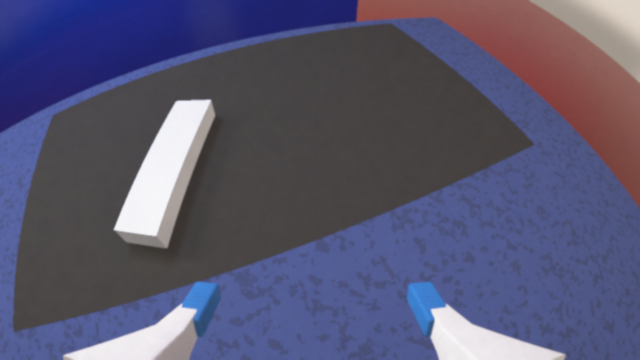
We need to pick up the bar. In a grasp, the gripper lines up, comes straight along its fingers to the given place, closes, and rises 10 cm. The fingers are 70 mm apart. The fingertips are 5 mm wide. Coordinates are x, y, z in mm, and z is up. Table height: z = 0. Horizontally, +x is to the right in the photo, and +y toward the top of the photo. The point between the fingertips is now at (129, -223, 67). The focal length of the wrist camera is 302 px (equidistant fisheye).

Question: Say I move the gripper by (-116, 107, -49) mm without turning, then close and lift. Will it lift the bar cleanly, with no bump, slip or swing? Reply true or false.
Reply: true
